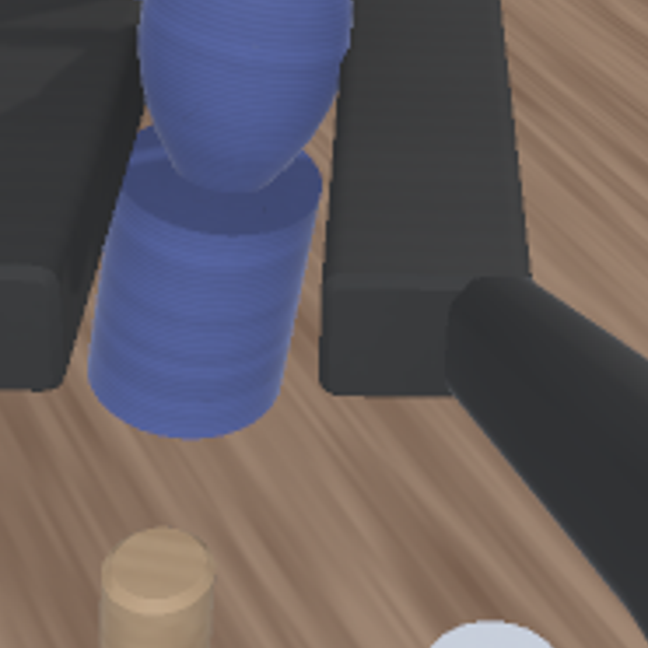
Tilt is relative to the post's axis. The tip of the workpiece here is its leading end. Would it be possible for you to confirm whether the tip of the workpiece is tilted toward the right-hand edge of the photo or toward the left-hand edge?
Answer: It is tilted toward the left-hand edge.
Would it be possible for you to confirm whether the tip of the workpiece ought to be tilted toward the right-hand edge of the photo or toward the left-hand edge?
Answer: It ought to be tilted toward the right-hand edge.
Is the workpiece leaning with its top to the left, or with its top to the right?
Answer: Top to the right
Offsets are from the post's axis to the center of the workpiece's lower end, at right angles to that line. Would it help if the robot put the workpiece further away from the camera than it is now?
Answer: No
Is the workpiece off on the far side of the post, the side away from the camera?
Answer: Yes
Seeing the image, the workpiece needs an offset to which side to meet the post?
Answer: The left
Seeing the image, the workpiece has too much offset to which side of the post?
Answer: The right
